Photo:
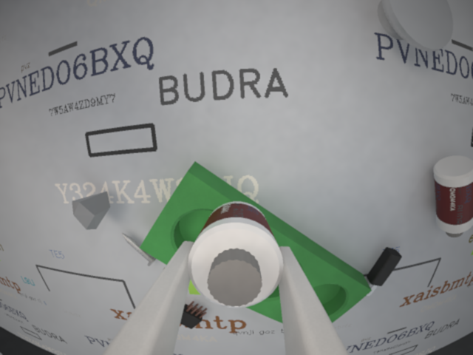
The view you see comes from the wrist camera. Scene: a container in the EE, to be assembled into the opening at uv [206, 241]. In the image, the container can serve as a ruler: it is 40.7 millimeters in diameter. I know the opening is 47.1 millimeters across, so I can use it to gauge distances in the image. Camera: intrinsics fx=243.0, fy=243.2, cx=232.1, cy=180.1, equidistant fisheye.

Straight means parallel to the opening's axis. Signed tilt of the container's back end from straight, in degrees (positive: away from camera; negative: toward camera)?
-15°
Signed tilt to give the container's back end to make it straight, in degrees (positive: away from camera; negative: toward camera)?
+15°
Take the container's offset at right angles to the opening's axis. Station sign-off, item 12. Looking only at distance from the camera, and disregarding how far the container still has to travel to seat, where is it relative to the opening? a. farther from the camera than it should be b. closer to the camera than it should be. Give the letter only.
b
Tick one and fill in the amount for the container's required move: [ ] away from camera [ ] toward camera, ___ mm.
Away from camera, 15.3 mm
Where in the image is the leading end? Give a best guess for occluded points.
(236, 232)
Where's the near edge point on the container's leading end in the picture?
(242, 204)
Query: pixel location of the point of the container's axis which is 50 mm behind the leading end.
(235, 263)
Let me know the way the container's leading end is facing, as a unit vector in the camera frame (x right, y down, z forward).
[0.03, -0.07, 1.00]
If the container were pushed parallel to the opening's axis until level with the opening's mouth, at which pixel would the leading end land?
(237, 227)
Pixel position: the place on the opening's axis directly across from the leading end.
(204, 246)
